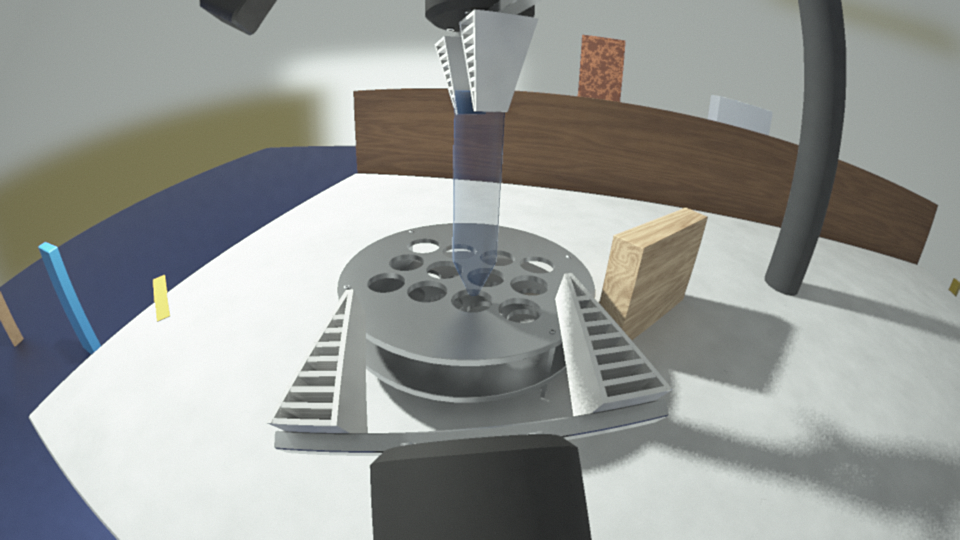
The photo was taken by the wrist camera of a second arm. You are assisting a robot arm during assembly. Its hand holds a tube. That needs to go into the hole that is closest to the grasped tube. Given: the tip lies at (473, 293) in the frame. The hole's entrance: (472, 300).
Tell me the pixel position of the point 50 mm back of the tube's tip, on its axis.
(475, 222)
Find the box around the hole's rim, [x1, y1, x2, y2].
[451, 289, 493, 312]
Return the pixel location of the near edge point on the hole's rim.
(471, 312)
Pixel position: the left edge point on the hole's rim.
(451, 299)
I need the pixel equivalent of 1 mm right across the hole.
1.5
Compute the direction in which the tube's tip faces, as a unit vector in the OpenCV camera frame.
[-0.04, 0.88, 0.48]
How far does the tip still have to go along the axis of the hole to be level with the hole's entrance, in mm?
6 mm
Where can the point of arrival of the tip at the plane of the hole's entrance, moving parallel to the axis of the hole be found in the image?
(473, 300)
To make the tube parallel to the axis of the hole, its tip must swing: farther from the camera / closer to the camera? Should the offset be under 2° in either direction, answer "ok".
ok
